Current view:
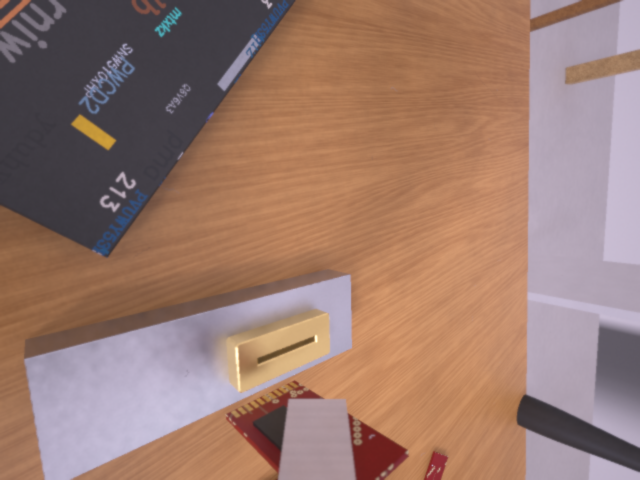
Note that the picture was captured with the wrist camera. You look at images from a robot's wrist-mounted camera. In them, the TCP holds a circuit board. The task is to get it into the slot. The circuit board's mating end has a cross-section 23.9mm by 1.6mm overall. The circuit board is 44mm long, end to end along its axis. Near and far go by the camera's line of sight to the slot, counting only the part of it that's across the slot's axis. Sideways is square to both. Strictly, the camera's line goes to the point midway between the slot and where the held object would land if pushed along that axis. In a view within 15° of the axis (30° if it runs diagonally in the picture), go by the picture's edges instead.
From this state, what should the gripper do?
Shift the circuit board 16.5 mm up in the image and 5.4 mm away from the camera. Then push it straight in.

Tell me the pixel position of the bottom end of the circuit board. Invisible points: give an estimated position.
[262, 398]

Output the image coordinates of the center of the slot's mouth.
[289, 349]

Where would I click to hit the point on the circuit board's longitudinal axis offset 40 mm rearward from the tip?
[360, 474]

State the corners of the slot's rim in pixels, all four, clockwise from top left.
[258, 358], [315, 336], [316, 341], [258, 365]

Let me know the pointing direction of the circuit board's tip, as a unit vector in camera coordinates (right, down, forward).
[-0.65, -0.04, 0.76]

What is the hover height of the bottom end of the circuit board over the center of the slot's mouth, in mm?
8.0 mm

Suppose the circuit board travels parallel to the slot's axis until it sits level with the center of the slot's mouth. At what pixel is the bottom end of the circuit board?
[249, 386]

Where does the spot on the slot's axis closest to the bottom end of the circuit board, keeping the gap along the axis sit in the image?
[303, 357]
